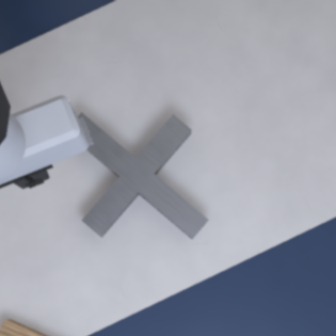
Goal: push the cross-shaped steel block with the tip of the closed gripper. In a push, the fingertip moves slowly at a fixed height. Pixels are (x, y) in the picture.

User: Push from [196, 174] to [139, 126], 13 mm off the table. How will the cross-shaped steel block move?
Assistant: It slides, and turns counterclockwise by about 35° (seen from above).
